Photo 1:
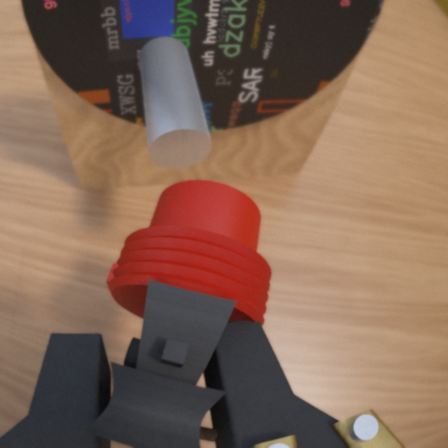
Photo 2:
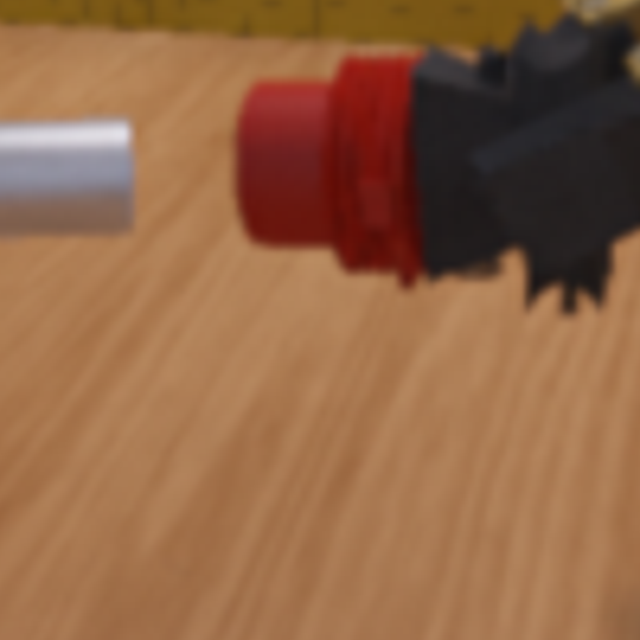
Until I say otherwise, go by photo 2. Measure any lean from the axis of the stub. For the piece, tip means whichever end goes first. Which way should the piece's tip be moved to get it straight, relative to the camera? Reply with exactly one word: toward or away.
toward
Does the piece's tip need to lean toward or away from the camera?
It needs to lean toward the camera.
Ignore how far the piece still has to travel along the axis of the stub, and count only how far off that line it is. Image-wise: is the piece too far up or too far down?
Too far up
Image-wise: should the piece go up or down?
Down
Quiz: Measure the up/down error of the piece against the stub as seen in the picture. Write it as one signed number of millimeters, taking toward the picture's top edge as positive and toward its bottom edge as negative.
+1 mm
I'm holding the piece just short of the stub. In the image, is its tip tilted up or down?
Up
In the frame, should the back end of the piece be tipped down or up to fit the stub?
up
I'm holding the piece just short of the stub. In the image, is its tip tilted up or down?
Up
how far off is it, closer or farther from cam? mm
farther, 5 mm
